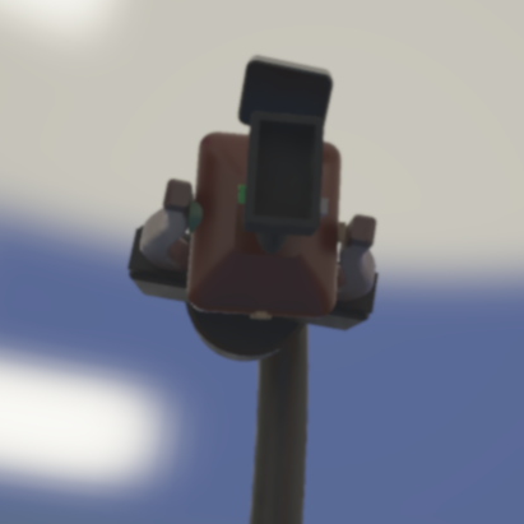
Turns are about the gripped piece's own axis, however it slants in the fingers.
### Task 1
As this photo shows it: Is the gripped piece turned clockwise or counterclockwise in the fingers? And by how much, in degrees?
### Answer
7 degrees counterclockwise
